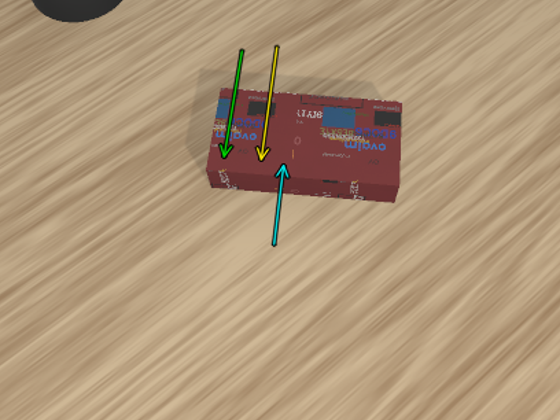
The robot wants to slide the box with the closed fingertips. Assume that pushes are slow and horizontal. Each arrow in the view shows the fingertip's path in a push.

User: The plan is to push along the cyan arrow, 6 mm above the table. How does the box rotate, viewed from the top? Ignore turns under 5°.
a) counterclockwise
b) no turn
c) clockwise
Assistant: c
